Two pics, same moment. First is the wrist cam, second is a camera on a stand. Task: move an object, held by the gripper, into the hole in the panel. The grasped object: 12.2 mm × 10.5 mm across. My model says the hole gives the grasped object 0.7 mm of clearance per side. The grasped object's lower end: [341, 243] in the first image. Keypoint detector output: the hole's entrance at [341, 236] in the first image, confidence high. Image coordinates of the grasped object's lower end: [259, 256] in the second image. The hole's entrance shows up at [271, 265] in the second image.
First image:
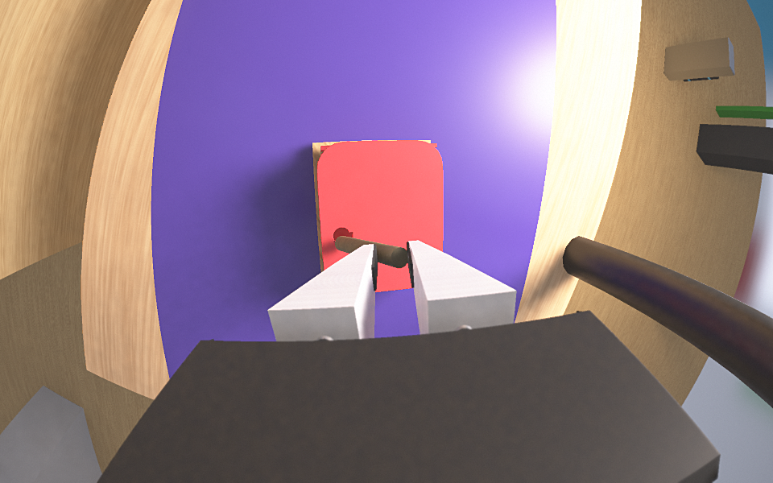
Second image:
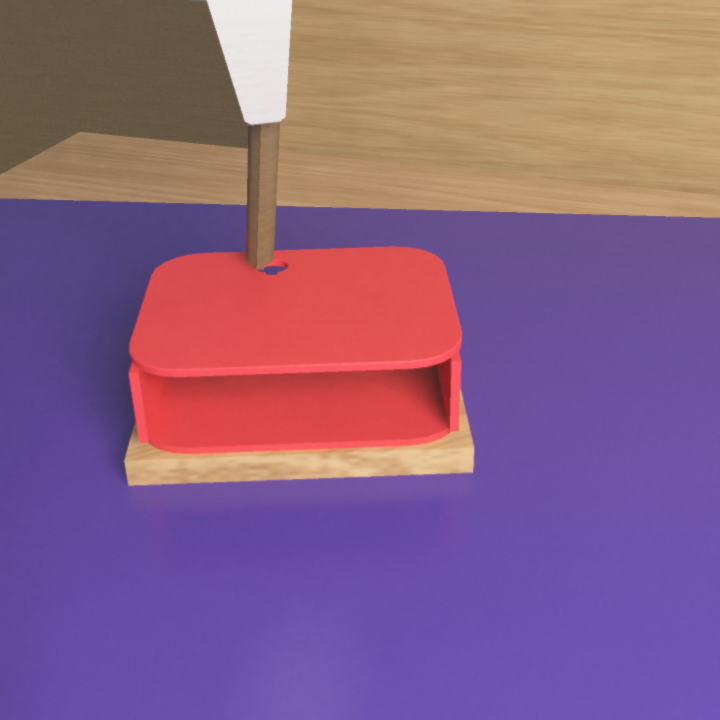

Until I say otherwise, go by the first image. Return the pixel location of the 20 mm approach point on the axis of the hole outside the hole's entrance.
[344, 242]

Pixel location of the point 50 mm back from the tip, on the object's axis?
[376, 252]

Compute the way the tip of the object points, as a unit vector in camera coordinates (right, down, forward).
[-0.50, -0.09, 0.86]

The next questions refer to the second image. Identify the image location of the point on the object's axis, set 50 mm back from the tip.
[263, 148]

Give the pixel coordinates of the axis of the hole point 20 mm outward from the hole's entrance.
[268, 216]

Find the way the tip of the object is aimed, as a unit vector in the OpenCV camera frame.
[-0.09, 0.66, 0.74]

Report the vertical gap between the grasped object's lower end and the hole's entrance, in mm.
3.8 mm

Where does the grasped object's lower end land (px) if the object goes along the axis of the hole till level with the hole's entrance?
[260, 265]

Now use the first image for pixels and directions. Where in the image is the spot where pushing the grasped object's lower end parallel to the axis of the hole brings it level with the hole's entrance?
[341, 242]

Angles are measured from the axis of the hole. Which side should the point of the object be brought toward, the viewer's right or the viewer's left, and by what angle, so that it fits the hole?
The viewer's right, 18°

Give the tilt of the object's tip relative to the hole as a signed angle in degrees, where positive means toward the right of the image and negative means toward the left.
-18°

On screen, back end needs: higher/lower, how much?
Lower, 7°

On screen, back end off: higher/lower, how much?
Higher, 7°

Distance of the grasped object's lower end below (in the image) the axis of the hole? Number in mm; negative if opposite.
4.3

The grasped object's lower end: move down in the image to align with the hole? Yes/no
No
